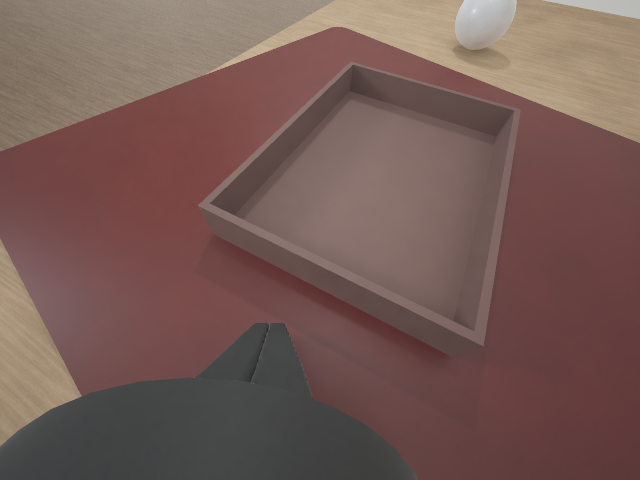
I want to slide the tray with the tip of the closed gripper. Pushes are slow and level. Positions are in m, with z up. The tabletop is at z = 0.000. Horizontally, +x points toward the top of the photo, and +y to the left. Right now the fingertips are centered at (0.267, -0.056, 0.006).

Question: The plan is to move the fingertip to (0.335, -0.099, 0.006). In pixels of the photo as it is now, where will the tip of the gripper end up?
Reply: (355, 213)

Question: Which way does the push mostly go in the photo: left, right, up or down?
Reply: up

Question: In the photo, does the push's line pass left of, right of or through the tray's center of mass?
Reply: Through it

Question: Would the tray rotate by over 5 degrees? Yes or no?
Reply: No

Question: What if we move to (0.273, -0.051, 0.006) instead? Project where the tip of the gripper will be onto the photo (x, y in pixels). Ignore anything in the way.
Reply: (260, 318)
